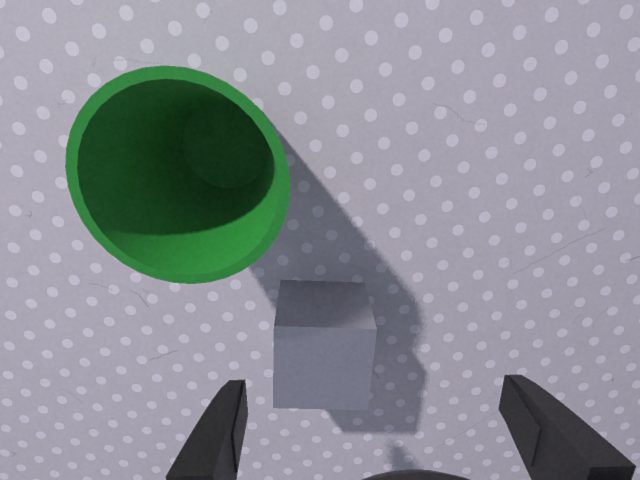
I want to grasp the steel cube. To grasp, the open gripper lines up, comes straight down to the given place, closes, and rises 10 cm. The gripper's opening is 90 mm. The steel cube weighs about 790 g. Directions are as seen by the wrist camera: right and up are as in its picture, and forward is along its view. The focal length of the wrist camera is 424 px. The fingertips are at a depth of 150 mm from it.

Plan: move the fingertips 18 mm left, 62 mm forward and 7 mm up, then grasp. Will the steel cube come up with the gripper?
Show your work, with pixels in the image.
Open fingertips: (231, 336) and (411, 333)
Their height above the table: 30 mm
Way in: clear.
The fingers overlap it by 16 mm from their tips.
Width at the pads: 46 mm
Once gripped, the pads press on it head-on.
Weight: about 790 g
Center of mass: (321, 341), 8 mm horizontally from the middle of where it's gripped
The pads can hold that.
Answer: Yes.
